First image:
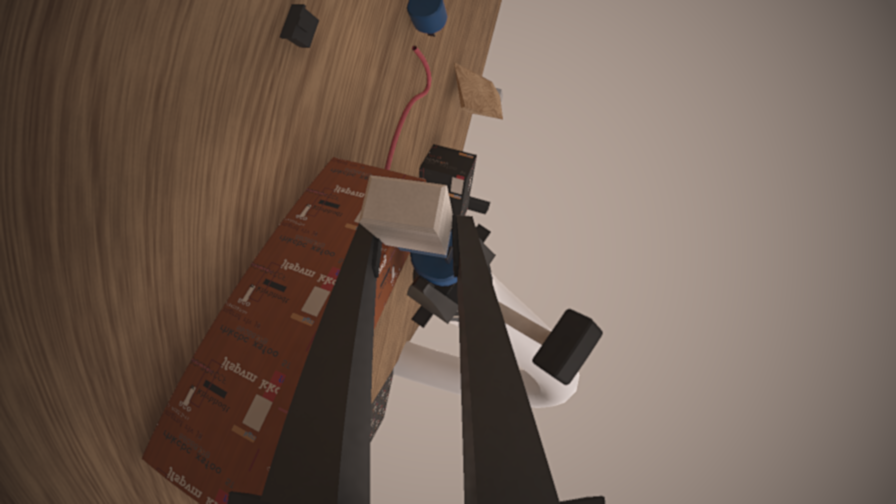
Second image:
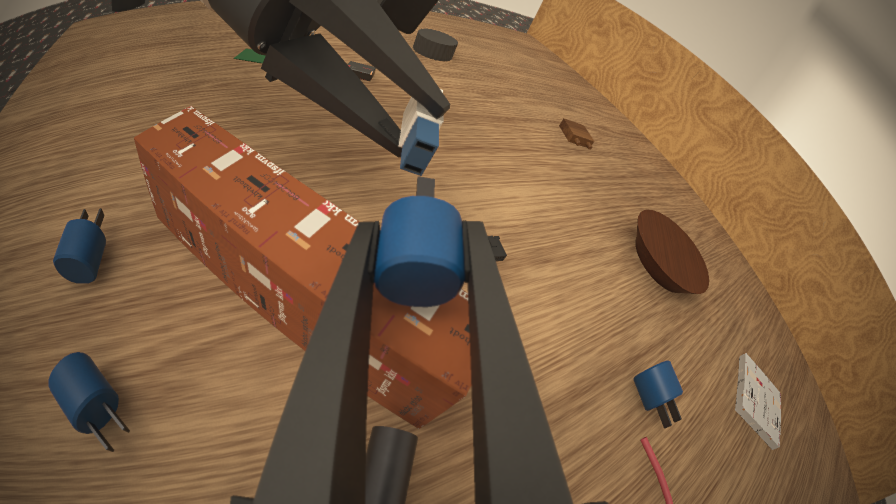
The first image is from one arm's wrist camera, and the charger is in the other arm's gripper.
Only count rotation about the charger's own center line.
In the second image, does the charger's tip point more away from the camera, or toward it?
Away
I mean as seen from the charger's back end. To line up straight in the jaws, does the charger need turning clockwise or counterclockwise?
Counterclockwise
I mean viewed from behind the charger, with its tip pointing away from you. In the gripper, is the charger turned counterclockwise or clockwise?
Clockwise
